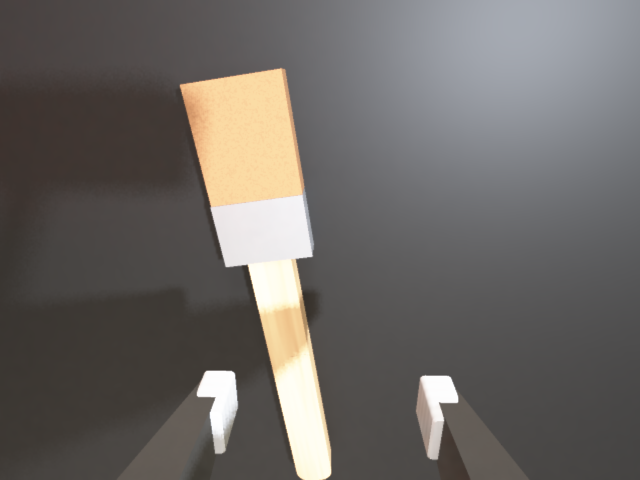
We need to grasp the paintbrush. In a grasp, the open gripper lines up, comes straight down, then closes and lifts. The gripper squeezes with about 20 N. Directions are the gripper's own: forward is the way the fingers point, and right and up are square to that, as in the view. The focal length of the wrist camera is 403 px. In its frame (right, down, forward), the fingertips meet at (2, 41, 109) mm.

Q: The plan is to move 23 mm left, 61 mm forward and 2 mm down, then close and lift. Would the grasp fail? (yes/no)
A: yes
